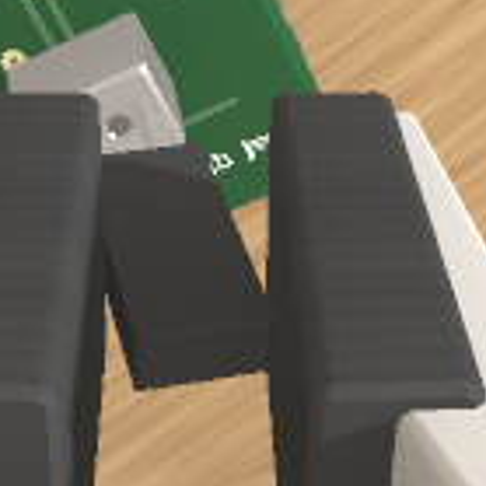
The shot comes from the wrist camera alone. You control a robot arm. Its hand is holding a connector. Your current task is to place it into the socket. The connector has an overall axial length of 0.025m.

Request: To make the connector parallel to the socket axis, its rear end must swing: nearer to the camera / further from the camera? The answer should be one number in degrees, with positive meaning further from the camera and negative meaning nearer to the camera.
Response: -6

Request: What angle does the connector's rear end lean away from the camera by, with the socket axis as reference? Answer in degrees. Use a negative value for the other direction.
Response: +6

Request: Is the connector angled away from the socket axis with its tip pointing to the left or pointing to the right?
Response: left

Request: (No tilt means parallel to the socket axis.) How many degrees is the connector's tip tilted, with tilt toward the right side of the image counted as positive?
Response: -6°

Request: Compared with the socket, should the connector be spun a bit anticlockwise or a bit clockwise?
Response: anticlockwise

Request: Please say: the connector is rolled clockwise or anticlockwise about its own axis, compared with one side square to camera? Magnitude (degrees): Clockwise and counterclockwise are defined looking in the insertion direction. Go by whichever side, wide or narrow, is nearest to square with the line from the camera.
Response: 15° clockwise

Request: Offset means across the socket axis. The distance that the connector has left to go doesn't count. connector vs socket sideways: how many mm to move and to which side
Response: 2 mm, left

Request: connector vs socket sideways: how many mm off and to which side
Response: 2 mm, right

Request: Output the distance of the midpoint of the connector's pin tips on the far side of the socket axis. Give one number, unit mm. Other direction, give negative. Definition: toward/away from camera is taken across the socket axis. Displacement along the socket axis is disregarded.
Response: -3

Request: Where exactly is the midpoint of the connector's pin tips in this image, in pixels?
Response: (116, 107)

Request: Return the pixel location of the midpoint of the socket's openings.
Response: (97, 137)

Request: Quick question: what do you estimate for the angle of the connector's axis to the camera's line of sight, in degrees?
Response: 36

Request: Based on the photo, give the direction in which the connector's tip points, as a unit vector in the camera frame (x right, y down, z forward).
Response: [-0.24, -0.44, 0.87]

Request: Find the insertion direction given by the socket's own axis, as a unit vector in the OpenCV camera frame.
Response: [-0.12, -0.36, 0.93]

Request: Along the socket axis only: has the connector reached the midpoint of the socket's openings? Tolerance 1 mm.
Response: yes

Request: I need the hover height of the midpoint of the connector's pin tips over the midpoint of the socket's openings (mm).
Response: 0

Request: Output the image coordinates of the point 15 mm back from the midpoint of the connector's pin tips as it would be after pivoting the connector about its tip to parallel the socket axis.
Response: (134, 226)

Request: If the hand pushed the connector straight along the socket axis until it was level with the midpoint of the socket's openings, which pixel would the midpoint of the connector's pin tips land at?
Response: (116, 104)
